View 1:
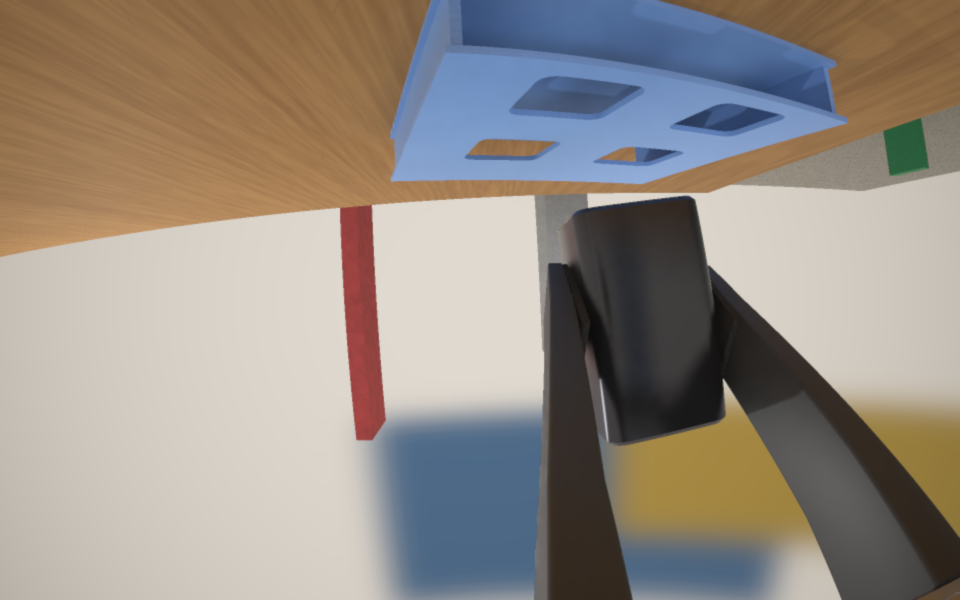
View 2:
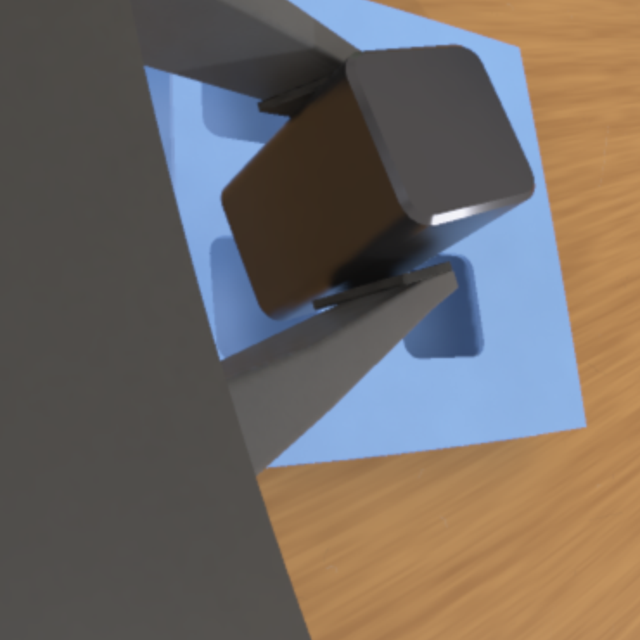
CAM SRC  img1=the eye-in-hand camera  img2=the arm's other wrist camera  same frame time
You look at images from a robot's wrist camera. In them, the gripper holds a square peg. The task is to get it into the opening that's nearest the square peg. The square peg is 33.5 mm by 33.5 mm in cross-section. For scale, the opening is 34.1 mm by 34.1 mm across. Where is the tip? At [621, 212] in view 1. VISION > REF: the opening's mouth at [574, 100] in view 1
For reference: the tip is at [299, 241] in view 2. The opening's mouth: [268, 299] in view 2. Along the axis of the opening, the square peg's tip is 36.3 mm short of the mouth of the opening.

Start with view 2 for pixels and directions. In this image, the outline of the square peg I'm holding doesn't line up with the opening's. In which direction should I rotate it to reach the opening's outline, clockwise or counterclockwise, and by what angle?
Clockwise, 15°.

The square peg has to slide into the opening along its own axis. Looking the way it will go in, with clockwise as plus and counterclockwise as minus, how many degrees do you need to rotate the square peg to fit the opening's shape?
+15°

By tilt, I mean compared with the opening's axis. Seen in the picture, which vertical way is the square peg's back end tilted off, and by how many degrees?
Up, 7°

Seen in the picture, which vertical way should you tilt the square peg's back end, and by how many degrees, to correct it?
Down, 7°

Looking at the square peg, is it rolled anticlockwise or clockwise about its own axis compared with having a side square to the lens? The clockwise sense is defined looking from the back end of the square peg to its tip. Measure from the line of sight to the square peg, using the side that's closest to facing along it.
clockwise

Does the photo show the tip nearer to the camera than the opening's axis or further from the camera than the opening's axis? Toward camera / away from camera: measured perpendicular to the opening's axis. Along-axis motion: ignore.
nearer

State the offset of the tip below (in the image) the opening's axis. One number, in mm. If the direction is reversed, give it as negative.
-9.8

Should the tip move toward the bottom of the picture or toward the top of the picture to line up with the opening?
down

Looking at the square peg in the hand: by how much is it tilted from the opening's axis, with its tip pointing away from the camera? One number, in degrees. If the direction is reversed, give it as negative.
3
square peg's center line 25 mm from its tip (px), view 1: [637, 303]
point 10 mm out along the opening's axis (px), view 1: [577, 131]
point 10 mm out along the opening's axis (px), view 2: [288, 291]
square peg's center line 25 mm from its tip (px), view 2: [354, 198]
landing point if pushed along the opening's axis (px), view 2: [225, 278]
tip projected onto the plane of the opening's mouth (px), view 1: [610, 88]

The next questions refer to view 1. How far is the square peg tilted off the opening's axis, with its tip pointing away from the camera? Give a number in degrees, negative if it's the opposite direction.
2

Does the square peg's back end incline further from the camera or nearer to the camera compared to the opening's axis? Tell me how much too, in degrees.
2 deg nearer
